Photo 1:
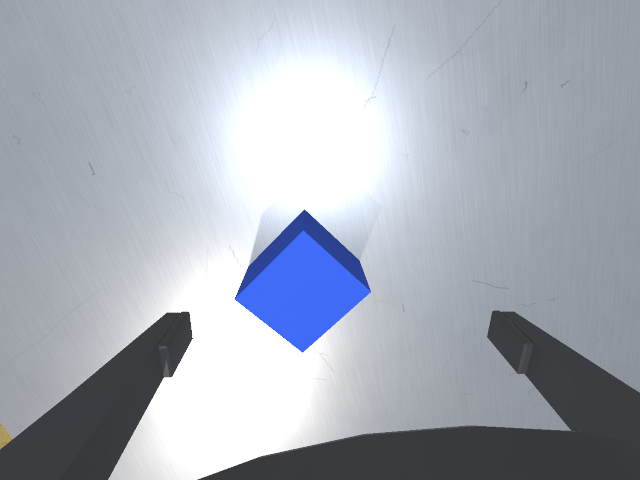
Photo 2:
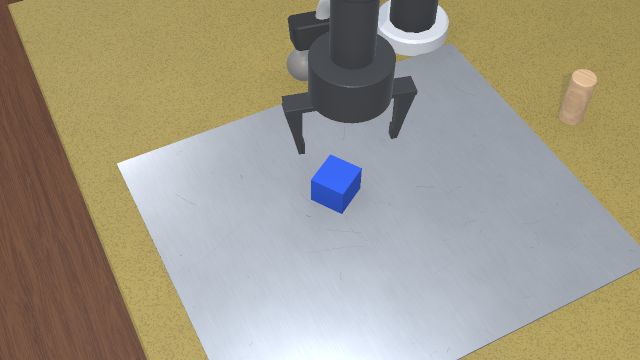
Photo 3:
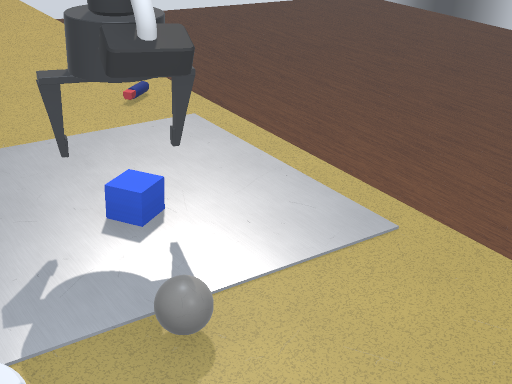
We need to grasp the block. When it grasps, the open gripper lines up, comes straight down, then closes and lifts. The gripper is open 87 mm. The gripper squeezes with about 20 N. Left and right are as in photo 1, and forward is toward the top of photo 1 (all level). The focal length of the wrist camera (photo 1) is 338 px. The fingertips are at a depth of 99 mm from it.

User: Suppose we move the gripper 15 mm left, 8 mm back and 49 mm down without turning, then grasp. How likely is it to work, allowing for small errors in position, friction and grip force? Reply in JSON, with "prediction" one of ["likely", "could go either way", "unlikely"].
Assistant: {"prediction": "likely"}

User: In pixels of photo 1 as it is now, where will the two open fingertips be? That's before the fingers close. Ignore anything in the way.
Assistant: (196, 276) and (396, 276)

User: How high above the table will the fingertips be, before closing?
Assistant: 17 mm

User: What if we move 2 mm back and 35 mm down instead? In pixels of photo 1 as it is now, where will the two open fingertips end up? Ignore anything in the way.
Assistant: (222, 278) and (443, 278)
